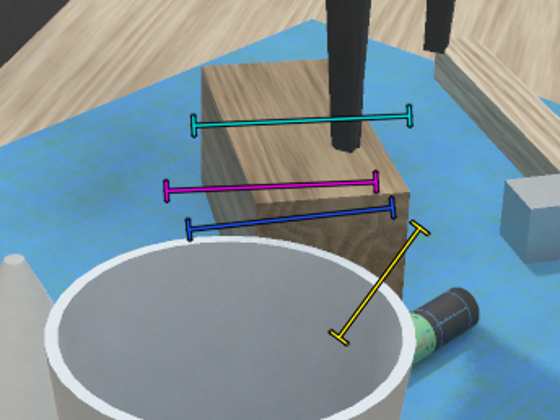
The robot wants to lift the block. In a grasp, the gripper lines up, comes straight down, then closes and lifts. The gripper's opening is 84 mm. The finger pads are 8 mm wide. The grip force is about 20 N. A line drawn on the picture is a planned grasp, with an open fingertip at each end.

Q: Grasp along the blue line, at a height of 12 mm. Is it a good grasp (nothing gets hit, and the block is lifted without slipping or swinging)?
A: Yes
